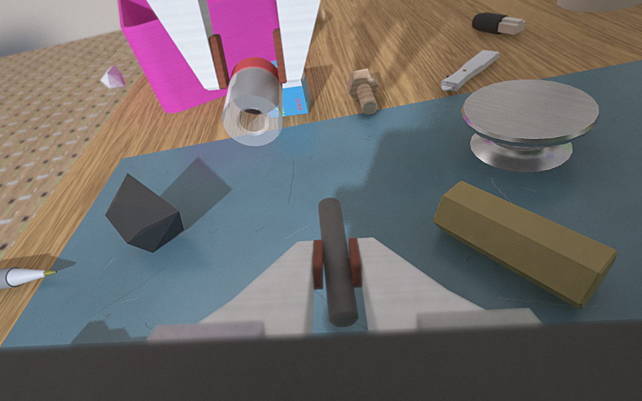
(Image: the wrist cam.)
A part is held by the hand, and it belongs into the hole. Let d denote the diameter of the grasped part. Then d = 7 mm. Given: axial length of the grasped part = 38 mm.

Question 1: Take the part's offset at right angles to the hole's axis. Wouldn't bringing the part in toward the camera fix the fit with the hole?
Yes

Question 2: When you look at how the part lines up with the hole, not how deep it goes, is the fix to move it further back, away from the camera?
No

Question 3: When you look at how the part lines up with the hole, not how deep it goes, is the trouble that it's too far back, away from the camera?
Yes

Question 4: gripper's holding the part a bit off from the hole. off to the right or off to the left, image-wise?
to the right

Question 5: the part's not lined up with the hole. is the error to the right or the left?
to the right

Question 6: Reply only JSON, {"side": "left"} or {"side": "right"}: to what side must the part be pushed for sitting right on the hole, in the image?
{"side": "left"}
